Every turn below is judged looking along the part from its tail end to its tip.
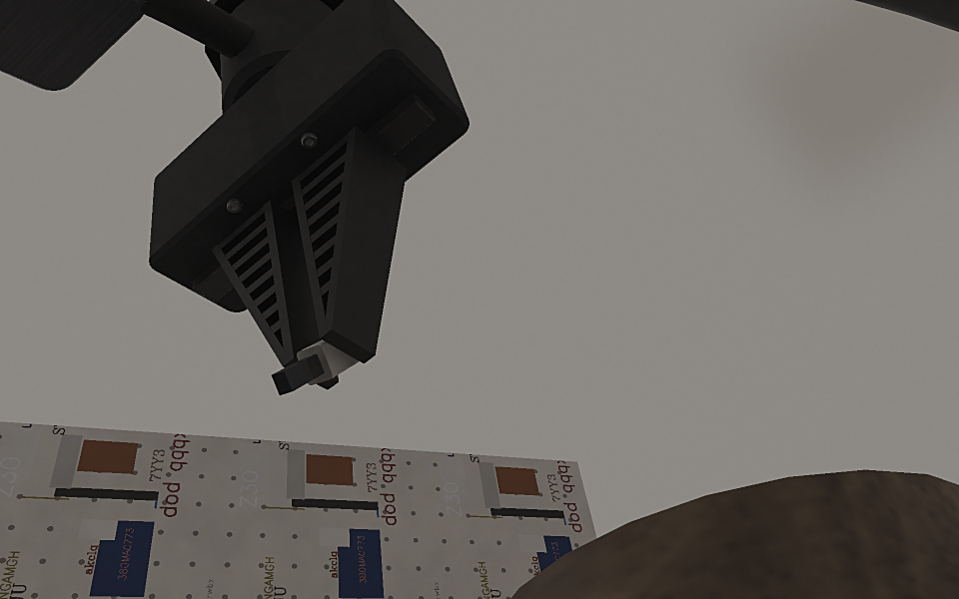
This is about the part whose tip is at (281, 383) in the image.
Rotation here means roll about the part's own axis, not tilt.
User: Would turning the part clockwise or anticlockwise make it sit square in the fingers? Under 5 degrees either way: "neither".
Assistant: clockwise
